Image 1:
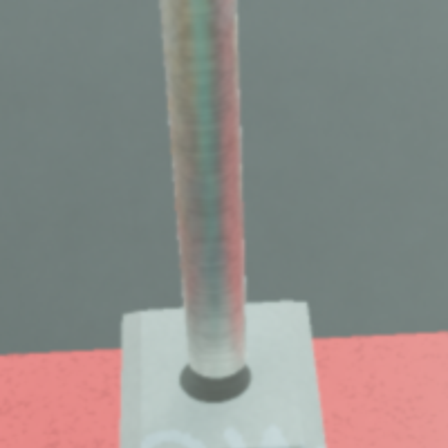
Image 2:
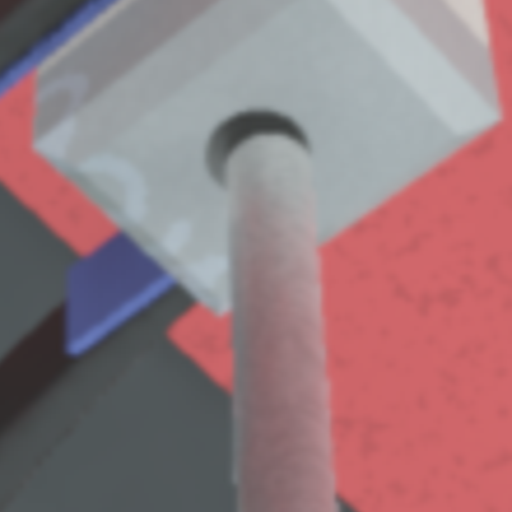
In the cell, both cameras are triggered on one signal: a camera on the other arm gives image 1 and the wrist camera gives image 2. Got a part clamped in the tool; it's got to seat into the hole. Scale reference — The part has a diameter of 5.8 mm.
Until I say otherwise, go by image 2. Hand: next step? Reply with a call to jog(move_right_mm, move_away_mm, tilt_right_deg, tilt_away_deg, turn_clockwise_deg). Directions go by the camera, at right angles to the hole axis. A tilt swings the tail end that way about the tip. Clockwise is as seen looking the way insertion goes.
jog(-0.7, 0.1, 0, 0, 0)
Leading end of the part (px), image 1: (217, 357)
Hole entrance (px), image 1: (215, 377)
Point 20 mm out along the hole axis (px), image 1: (205, 210)
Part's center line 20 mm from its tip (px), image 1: (208, 184)
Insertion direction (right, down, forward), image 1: [0.10, 0.66, 0.74]
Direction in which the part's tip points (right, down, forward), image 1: [0.10, 0.66, 0.74]
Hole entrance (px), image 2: (257, 154)
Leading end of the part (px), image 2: (268, 171)
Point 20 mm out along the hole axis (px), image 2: (266, 337)
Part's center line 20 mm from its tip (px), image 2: (278, 357)
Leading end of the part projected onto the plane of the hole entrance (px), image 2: (267, 152)
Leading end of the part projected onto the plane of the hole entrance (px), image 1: (218, 373)
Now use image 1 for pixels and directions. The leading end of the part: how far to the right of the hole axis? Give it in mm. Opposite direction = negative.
0
